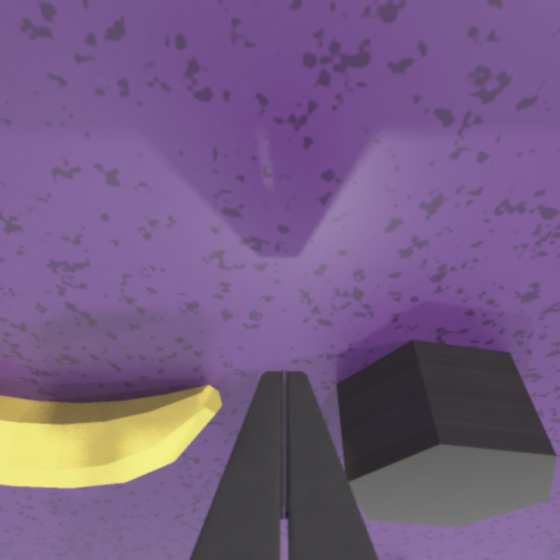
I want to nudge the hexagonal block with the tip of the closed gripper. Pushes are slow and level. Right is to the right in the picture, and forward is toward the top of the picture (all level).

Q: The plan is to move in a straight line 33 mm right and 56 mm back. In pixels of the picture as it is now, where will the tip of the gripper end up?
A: [375, 465]

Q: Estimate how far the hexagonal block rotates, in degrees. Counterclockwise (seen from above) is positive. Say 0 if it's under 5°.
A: 15
